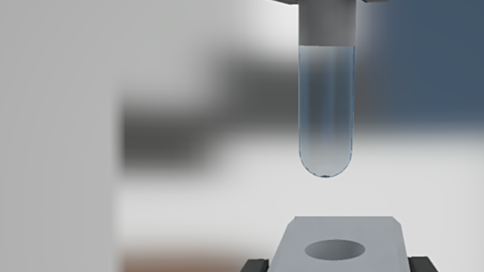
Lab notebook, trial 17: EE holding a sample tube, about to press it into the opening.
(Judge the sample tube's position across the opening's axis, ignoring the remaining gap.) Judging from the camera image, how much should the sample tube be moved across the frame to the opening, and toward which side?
2 mm toward the right
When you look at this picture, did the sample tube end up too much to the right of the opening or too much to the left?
left
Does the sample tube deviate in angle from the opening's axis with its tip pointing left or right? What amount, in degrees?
left, 2°
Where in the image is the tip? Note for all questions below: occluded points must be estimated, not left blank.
(325, 176)
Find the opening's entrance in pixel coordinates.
(334, 249)
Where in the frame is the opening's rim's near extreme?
(335, 260)
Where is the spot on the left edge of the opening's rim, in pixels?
(304, 250)
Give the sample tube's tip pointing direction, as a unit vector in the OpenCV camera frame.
[-0.01, 0.95, 0.30]
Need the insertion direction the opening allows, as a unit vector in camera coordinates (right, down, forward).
[0.02, 0.96, 0.28]
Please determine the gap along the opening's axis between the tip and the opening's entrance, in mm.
15 mm
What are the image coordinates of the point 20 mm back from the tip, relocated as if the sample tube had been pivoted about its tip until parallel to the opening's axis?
(322, 73)
